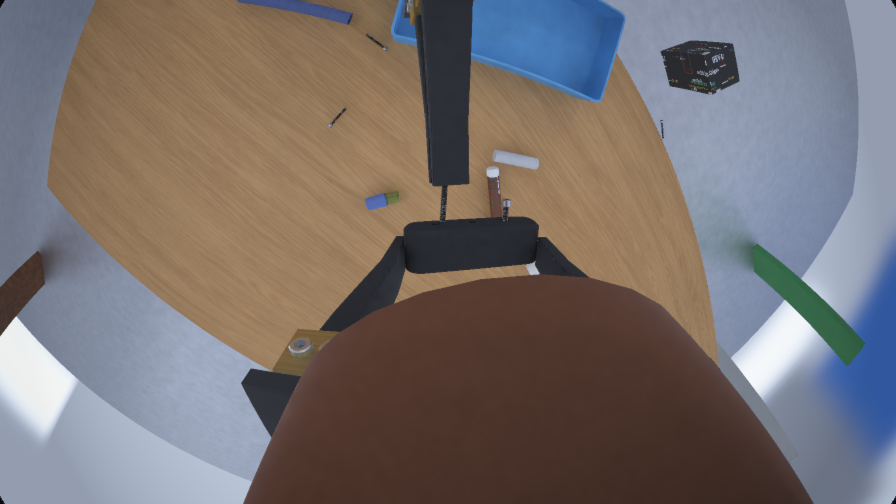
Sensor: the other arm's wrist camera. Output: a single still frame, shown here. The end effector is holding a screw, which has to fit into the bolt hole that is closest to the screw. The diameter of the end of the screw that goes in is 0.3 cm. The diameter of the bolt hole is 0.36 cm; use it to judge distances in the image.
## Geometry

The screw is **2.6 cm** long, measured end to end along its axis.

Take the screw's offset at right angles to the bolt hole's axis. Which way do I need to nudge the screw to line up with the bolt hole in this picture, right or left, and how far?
Left, 3 mm

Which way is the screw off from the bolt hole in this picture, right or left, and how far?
Right, 3 mm

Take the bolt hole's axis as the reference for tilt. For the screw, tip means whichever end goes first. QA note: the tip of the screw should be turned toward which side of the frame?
Right
